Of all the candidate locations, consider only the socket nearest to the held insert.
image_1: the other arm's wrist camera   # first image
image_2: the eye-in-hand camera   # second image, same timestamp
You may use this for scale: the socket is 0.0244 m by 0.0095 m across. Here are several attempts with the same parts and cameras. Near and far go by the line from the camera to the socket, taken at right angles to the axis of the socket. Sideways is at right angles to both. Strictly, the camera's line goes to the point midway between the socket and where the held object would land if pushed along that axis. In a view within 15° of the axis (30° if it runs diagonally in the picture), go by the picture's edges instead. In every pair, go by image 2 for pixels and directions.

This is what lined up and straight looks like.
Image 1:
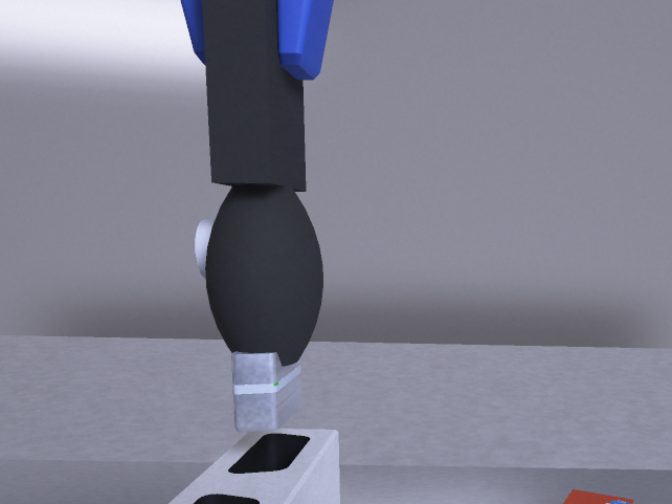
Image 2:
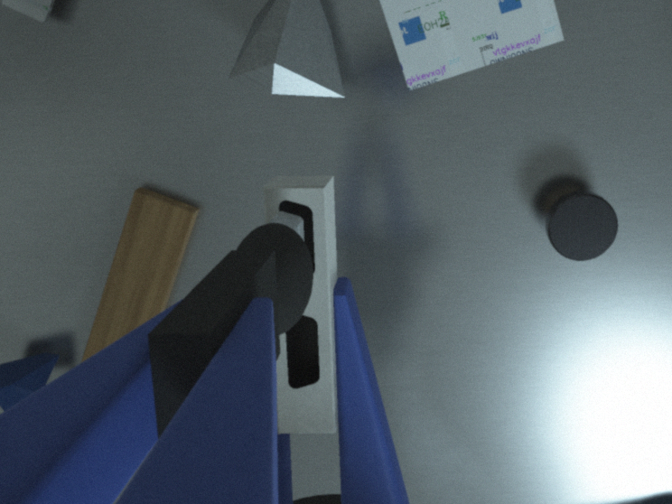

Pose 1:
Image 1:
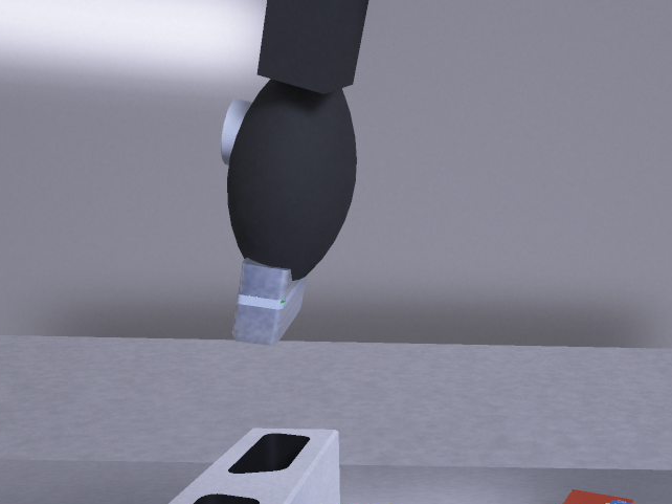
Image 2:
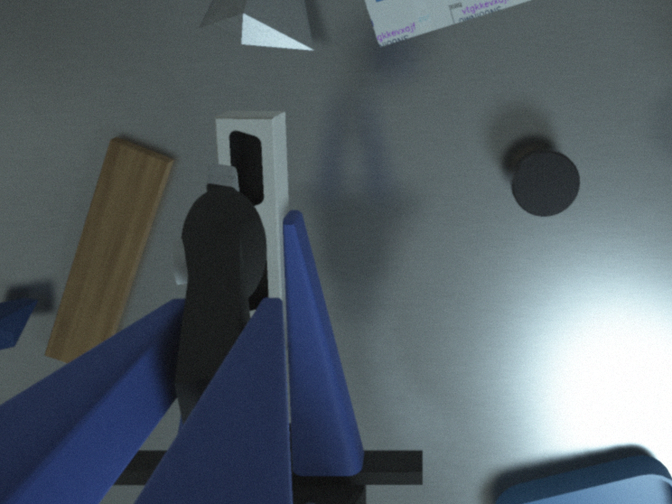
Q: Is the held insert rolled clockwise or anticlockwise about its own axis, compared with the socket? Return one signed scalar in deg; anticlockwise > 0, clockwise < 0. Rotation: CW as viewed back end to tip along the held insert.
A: 1.1
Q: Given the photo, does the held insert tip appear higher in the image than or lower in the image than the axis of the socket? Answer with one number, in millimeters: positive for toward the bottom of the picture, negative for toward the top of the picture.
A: 2.3
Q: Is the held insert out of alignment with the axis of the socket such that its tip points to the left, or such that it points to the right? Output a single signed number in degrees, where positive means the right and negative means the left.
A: -14.2
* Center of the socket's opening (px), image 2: [246, 170]
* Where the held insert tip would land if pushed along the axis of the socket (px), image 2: [250, 178]
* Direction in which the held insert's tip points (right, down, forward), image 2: [-0.26, -0.44, 0.86]

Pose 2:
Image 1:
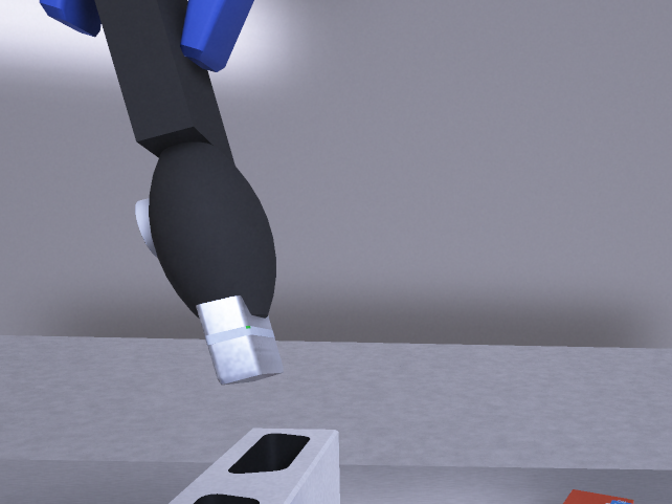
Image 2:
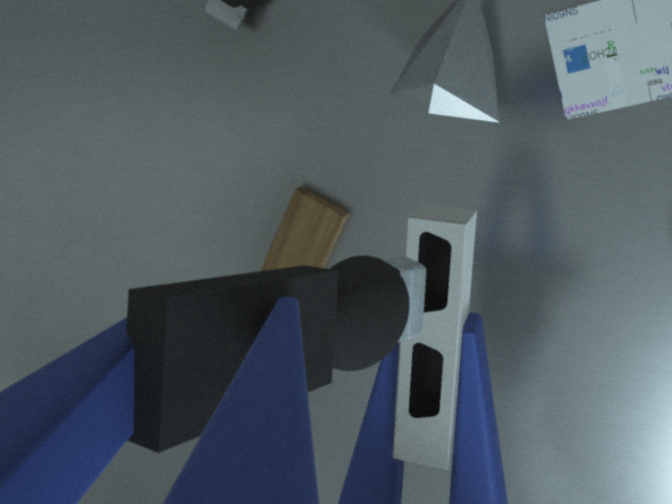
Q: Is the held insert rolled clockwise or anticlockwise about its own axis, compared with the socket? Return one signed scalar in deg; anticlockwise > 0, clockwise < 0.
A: 4.0
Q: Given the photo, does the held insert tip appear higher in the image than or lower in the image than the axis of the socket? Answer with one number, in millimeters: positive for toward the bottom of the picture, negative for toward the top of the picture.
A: 2.3
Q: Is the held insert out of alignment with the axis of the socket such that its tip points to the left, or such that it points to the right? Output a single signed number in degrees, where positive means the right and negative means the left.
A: 16.0
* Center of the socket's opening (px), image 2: [433, 274]
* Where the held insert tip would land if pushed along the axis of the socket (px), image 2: [426, 281]
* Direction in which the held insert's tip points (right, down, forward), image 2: [0.48, 0.02, 0.87]

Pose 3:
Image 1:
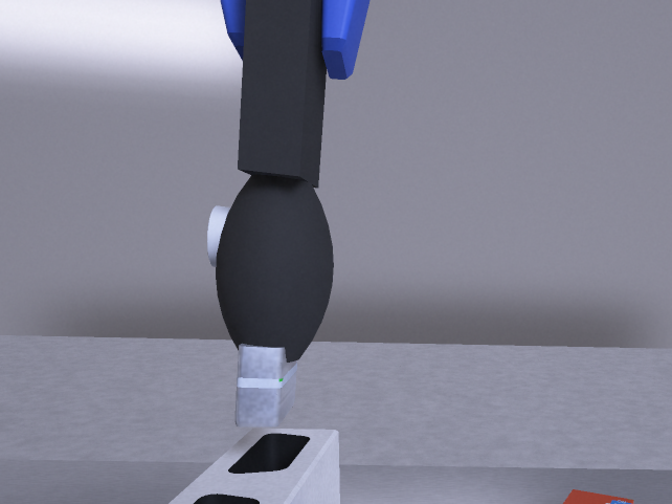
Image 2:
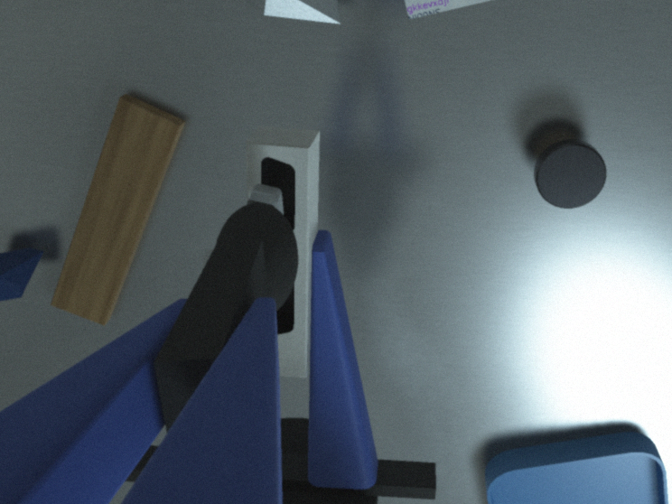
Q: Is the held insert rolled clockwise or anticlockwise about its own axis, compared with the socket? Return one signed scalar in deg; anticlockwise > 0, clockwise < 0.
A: 5.0
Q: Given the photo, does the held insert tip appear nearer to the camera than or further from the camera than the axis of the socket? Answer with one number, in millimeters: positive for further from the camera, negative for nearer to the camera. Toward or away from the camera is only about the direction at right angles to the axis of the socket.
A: 2.5
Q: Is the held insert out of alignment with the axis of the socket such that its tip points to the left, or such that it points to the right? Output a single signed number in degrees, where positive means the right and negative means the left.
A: -3.9
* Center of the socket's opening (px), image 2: [278, 198]
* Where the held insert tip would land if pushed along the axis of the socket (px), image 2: [278, 208]
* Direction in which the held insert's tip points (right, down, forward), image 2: [-0.10, -0.33, 0.94]
